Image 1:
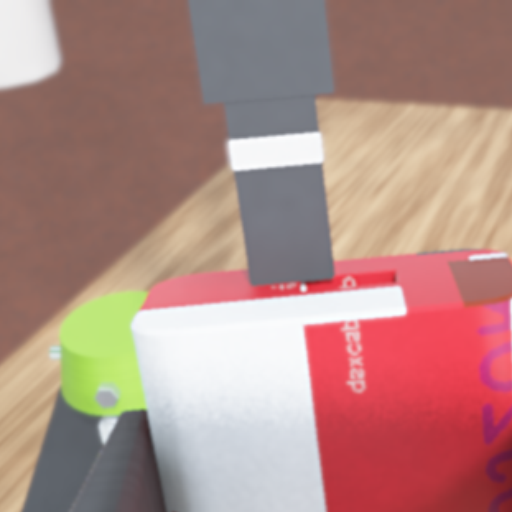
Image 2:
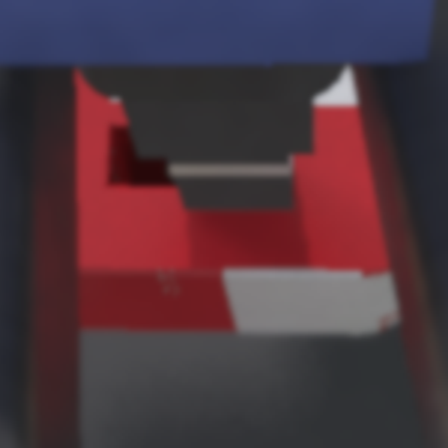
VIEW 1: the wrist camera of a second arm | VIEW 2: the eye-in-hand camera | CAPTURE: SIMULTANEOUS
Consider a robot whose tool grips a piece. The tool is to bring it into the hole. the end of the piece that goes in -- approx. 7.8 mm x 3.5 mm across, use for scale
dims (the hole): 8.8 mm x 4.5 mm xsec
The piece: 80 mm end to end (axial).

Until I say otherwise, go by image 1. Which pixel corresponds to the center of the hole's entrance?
(347, 280)
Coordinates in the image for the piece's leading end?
(293, 277)
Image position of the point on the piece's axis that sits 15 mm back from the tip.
(271, 110)
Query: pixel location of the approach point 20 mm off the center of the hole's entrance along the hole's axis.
(322, 48)
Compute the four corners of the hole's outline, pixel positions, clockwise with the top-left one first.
(300, 278), (394, 269), (397, 282), (299, 291)
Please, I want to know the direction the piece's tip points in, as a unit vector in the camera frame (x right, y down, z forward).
[0.07, 0.91, 0.41]
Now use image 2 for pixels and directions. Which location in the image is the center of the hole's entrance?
(170, 156)
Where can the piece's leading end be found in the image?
(239, 187)
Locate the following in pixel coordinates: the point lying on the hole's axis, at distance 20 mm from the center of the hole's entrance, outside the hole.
(145, 75)
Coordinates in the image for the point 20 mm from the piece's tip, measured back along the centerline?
(224, 109)
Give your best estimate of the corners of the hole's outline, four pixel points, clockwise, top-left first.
(110, 125), (233, 127), (231, 188), (107, 186)
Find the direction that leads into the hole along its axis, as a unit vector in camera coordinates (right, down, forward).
[-0.02, 0.34, 0.94]
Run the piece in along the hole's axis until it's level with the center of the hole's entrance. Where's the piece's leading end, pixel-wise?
(239, 187)
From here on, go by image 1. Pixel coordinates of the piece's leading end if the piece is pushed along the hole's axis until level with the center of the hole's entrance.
(293, 279)
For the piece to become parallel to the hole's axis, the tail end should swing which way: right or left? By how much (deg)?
0.0°
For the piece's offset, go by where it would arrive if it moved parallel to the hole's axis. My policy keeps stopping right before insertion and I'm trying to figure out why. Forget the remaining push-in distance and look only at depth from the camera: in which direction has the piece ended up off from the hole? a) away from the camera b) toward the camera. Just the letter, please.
a
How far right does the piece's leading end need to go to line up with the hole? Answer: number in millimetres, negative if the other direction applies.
4.9
